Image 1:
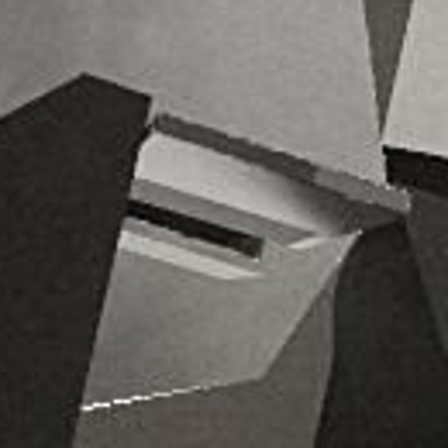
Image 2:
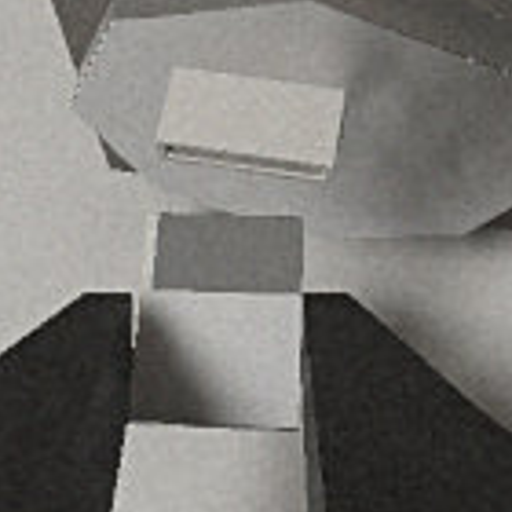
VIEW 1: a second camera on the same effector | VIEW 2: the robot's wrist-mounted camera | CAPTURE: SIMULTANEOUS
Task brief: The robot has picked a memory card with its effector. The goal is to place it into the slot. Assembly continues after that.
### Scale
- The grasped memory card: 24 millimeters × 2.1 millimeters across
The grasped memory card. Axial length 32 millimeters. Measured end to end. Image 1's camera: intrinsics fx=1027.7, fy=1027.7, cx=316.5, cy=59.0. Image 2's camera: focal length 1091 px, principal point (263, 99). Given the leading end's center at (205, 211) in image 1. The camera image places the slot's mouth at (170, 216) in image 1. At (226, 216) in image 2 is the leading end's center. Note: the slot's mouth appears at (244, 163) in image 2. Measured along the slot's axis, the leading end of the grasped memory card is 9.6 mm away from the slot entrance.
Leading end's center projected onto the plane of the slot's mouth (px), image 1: (178, 218)

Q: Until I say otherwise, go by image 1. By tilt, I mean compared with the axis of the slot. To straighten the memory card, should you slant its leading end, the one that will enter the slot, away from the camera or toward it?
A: toward

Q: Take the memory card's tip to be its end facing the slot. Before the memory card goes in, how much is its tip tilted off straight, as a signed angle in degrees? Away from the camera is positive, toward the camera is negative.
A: +6.7°
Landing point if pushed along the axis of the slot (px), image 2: (238, 162)
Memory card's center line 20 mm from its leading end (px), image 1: (251, 185)

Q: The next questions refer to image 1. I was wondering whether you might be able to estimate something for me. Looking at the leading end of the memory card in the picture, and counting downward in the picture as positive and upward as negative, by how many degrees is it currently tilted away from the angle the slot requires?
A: +3.7°

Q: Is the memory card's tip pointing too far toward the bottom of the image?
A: Yes

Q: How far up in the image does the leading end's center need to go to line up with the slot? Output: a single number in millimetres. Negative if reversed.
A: +1
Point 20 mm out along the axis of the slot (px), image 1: (230, 199)
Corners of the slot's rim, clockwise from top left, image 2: (167, 147), (322, 170), (322, 178), (169, 156)
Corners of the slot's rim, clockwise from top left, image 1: (78, 172), (263, 234), (257, 258), (70, 196)
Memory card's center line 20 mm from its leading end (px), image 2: (218, 343)

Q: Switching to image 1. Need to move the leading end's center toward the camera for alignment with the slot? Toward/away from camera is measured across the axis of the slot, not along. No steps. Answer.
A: Yes

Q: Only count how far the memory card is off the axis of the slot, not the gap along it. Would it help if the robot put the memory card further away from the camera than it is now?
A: No
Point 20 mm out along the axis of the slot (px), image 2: (220, 281)

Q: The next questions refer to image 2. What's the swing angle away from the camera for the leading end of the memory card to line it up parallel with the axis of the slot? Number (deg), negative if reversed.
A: -1.4
